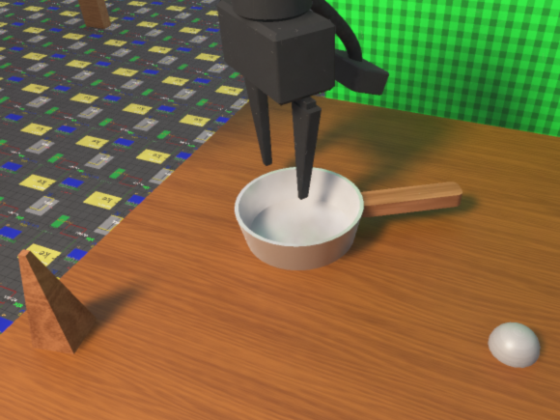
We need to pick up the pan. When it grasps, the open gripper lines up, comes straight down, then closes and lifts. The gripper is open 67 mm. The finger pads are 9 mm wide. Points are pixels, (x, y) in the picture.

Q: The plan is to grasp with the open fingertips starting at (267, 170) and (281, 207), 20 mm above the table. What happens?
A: It swings in the fingers, since they grip too far from its center of mass.
